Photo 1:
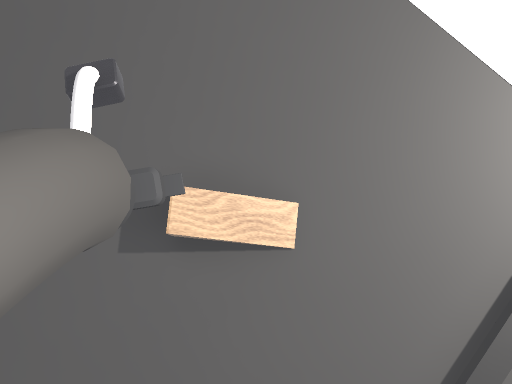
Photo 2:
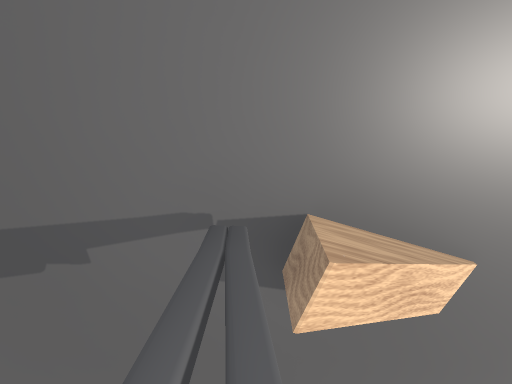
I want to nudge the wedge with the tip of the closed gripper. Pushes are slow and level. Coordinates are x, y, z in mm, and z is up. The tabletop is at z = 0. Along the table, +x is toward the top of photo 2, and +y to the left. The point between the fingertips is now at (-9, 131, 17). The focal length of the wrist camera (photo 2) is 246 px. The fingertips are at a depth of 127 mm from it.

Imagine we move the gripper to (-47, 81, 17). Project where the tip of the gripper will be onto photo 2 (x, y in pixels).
(318, 289)

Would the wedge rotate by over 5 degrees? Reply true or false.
true
